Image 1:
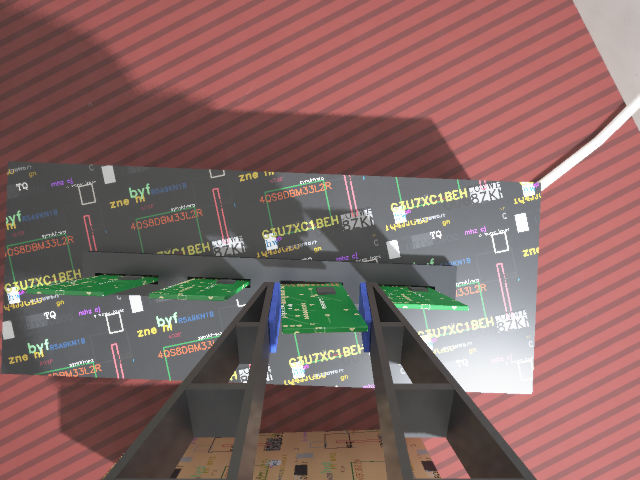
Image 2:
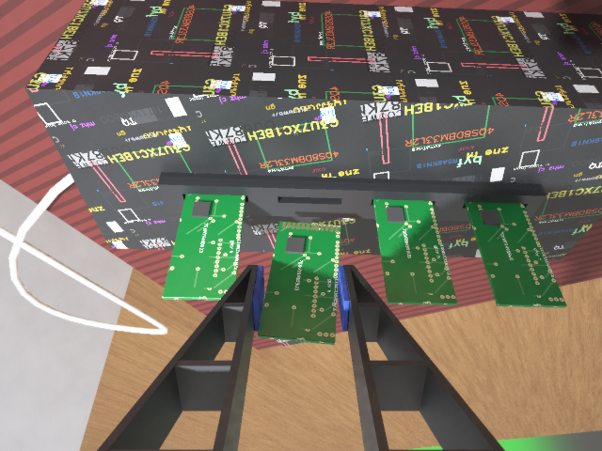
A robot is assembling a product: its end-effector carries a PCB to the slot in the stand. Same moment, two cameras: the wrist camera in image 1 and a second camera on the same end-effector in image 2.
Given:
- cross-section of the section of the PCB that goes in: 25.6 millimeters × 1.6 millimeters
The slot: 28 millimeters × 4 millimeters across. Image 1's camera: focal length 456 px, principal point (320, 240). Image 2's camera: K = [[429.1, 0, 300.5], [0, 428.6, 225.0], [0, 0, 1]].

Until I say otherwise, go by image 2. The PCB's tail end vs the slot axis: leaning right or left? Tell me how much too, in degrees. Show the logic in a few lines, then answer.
Tip at (310, 224)
50 mm back along its center line: (297, 326)
If it were straight, that would be at (311, 336)
The difference has a component of 13.8 px left
At about 2.92 px/mm, that's 13.8 / 2.92 = 4.7 mm
Its tail end leans asin(4.7 / 50) = 5° that way, so its tip points right
=> left, 5°
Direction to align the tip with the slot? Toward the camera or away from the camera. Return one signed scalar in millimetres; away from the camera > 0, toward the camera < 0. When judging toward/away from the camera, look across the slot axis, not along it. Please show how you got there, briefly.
Tip at (310, 224), slot at (309, 200)
Gap along the axis ≈ 12.3 mm
Pushed straight in, it lands at (309, 202)
Its miss has a component of 2.2 px away from the camera
Scale that way ≈ 1.52 px/mm
Offset = 2.2 / 1.52 = 1.4 mm
=> -1.4
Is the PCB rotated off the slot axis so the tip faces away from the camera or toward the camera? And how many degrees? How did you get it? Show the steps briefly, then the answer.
Tip at (310, 224)
50 mm back along its center line: (297, 326)
If it were straight, that would be at (311, 336)
The difference has a component of 8.4 px toward the camera
At about 1.25 px/mm, that's 8.4 / 1.25 = 6.7 mm
Its tail end leans asin(6.7 / 50) = 8° that way, so its tip points away from the camera
=> away, 8°
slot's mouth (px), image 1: (311, 285)
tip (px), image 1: (310, 285)
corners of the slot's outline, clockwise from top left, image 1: (279, 280), (342, 282), (342, 291), (279, 289)
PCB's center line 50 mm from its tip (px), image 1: (323, 324)
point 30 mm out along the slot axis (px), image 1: (309, 294)
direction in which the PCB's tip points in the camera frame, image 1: [-0.10, -0.14, 0.98]
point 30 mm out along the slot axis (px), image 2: (310, 257)
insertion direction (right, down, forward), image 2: [0.00, -0.78, 0.62]
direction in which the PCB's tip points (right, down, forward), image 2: [0.10, -0.69, 0.72]
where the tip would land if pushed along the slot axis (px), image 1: (311, 282)
